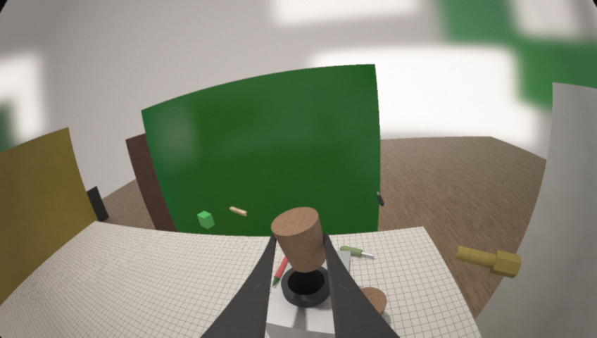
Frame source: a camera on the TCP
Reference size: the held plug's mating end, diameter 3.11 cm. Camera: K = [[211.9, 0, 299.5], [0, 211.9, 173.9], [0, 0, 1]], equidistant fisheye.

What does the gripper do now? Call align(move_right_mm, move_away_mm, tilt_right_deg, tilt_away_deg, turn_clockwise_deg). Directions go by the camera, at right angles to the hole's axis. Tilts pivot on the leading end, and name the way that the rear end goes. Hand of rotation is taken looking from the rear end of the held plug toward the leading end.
align(-4.4, 0.9, 9, -1, 0)
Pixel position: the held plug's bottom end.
[308, 259]
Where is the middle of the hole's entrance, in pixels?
[306, 280]
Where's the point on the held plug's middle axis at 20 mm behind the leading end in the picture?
[301, 239]
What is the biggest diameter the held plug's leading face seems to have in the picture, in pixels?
36
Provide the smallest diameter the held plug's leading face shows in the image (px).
24
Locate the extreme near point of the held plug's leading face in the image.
[310, 271]
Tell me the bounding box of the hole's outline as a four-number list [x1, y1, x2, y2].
[287, 267, 324, 295]
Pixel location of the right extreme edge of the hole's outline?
[324, 277]
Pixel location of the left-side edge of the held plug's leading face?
[290, 263]
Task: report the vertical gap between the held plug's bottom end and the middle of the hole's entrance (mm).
26
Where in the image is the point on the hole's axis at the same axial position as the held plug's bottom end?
[302, 259]
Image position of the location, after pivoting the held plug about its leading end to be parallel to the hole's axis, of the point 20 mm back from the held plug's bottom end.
[305, 238]
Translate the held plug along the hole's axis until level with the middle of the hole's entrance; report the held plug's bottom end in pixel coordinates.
[311, 280]
